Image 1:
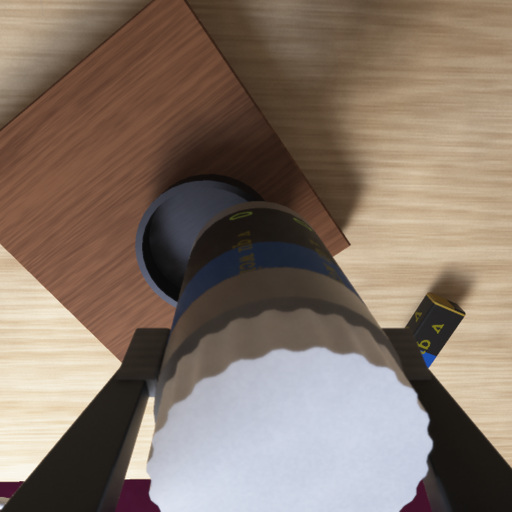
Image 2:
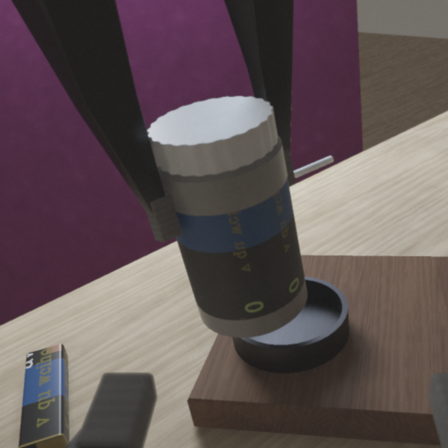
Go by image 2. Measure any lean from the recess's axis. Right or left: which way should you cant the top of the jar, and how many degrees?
Right, 3 degrees
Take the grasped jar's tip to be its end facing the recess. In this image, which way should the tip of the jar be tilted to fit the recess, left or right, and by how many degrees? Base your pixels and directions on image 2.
Left, 3 degrees
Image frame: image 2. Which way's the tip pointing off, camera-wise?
Away from the camera.
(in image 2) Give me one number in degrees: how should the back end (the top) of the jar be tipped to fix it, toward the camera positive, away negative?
-2°
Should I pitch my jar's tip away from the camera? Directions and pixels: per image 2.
No.
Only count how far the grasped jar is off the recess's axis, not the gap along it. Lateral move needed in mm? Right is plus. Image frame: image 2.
15.8 mm
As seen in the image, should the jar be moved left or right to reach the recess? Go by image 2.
Right
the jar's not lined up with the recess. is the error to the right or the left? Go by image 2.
to the left
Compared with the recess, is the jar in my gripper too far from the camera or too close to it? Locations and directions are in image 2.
It's too close to the camera.
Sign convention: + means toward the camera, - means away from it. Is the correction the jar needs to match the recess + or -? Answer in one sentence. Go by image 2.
The correction is -.
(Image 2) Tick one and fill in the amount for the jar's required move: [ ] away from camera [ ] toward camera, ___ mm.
Away from camera, 12.5 mm
